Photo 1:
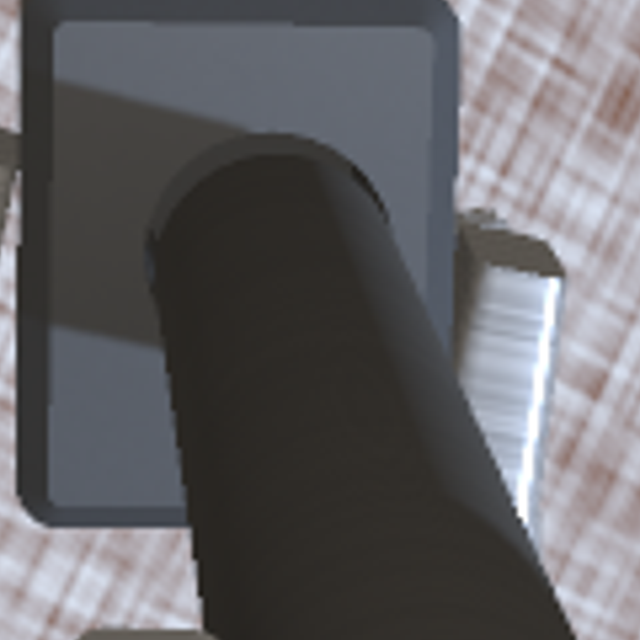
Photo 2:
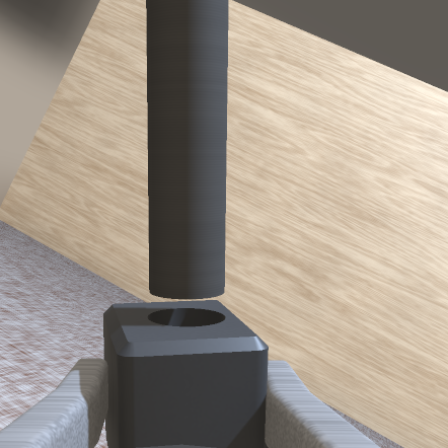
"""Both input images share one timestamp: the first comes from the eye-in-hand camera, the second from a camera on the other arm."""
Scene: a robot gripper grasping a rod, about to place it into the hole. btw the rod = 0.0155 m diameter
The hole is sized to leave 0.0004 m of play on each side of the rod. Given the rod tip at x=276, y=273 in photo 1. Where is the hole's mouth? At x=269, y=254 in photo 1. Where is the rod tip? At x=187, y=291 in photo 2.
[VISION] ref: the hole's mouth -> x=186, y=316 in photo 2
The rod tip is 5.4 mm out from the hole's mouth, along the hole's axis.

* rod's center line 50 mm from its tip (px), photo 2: x=187, y=32
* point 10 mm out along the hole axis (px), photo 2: x=186, y=269
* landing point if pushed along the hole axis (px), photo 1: x=270, y=254
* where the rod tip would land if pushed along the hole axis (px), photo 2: x=186, y=316
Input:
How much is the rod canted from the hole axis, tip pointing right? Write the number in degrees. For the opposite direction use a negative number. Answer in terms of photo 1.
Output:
0
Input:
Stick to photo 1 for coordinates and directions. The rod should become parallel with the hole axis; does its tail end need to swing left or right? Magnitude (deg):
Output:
0 degrees
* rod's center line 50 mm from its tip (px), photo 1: x=341, y=494
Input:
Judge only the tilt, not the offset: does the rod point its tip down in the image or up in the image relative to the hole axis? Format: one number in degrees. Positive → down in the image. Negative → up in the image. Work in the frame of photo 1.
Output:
0
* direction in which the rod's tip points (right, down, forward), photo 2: [0.00, 0.98, 0.22]
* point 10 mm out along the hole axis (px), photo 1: x=280, y=289
